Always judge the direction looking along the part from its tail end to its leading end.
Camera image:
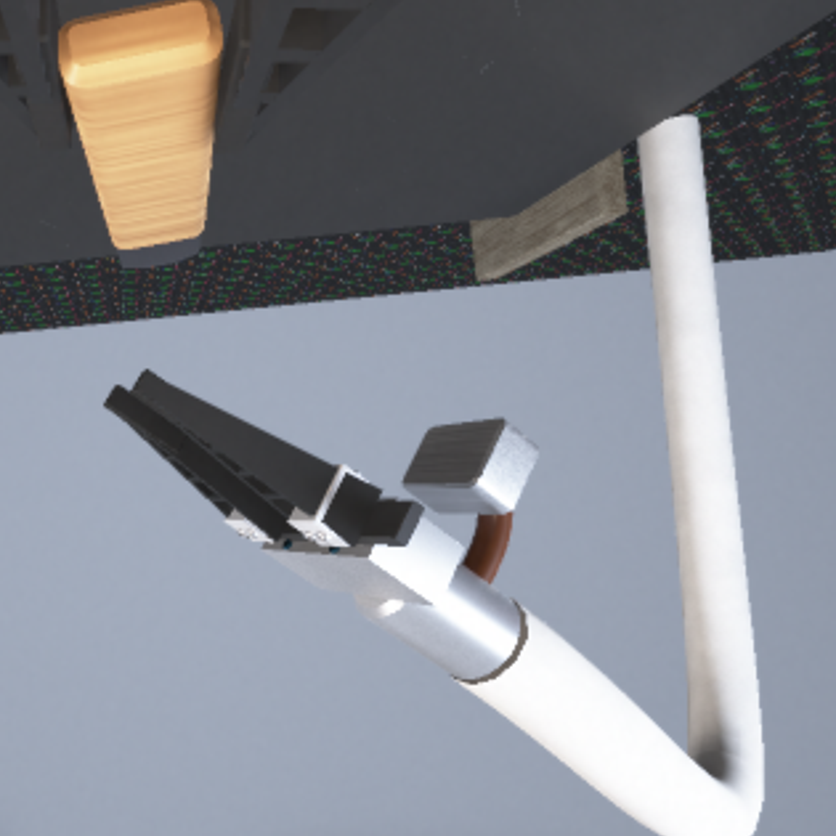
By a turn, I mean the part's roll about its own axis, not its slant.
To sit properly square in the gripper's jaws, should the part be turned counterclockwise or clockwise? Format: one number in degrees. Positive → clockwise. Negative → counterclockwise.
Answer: 11.2
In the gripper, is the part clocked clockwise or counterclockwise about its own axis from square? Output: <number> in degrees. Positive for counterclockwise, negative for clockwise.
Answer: 11.2
